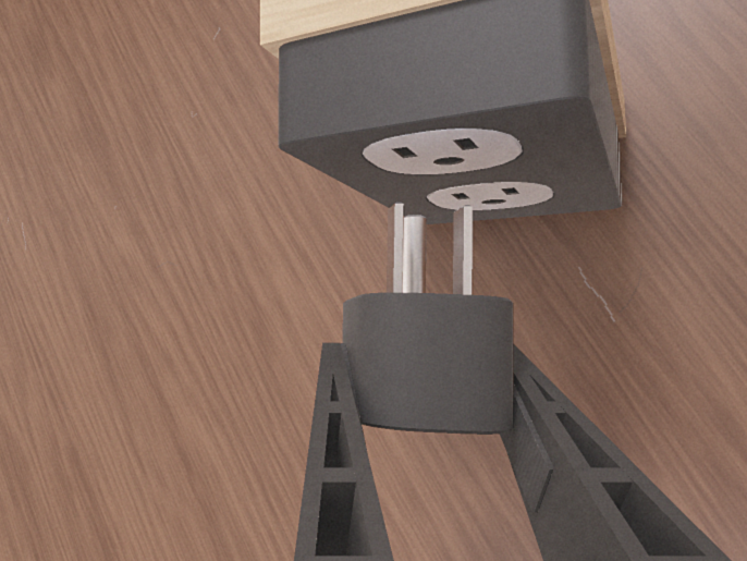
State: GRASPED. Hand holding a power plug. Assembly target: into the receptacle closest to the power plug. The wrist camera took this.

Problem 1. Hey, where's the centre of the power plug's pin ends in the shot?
(422, 211)

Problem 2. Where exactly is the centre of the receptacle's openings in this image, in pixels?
(441, 154)

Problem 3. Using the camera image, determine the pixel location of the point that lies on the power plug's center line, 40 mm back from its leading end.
(419, 418)

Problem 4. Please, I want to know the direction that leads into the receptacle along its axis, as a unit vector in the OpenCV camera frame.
[0.01, -0.99, 0.12]

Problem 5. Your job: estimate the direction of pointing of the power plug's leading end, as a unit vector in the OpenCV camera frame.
[0.04, -0.99, 0.11]

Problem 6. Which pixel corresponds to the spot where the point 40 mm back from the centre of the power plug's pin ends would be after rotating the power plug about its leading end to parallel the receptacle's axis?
(425, 419)

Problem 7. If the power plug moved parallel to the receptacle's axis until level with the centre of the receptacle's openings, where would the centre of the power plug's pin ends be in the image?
(420, 138)

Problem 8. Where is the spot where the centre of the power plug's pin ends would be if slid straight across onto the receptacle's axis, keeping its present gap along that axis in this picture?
(442, 221)

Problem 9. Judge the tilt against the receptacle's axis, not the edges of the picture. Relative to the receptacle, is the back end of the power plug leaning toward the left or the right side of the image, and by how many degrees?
Toward the left side, 2 degrees

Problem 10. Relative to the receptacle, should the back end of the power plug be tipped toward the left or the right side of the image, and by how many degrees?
Toward the right side, 2 degrees

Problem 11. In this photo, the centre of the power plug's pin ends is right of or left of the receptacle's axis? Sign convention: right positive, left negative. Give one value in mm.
-4.1

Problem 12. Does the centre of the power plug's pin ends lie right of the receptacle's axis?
no

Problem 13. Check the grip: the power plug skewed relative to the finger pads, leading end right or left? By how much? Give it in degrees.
right, 2 deg

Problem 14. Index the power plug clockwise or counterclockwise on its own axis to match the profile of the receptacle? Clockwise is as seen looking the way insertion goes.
counterclockwise

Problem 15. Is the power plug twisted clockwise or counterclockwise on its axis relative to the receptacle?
clockwise

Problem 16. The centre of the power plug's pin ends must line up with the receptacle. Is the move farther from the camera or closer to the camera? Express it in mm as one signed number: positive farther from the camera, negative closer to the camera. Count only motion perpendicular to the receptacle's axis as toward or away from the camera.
+12.4

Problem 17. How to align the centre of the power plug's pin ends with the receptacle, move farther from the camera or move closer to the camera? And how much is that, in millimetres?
farther, 12.4 mm
